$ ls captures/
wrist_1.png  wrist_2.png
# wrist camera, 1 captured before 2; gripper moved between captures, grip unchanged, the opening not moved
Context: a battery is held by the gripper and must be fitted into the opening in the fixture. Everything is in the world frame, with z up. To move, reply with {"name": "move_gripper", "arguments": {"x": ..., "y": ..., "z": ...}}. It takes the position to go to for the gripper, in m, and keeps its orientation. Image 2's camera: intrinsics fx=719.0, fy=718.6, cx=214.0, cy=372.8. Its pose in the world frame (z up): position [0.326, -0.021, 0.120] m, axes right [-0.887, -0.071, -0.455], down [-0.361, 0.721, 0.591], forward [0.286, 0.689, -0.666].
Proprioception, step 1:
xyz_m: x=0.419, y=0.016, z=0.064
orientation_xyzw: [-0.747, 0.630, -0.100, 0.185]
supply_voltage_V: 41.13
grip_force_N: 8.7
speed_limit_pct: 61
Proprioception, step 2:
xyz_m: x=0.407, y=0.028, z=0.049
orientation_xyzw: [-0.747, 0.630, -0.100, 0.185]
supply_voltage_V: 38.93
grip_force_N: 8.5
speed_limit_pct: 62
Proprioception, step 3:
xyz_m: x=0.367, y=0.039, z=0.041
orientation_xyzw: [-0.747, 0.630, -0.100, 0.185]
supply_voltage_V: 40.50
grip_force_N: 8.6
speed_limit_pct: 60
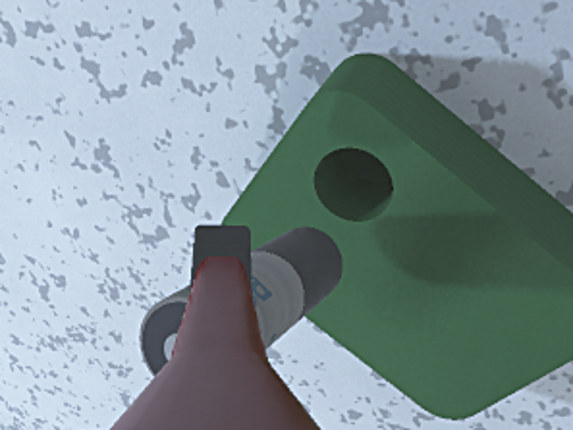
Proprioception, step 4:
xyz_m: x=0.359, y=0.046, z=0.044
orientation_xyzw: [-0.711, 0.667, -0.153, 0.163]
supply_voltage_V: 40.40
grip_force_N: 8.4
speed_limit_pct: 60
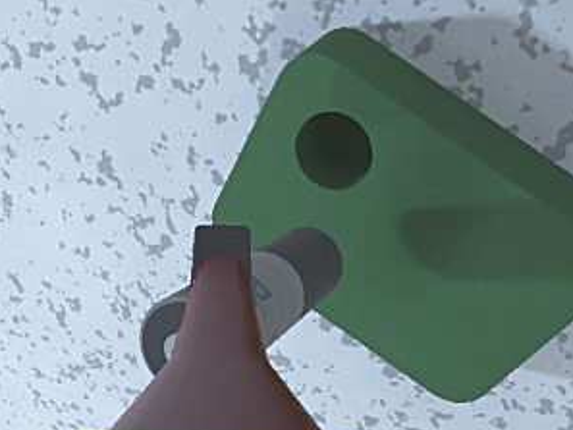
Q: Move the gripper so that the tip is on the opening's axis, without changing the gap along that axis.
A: {"name": "move_gripper", "arguments": {"x": 0.362, "y": 0.029, "z": 0.044}}
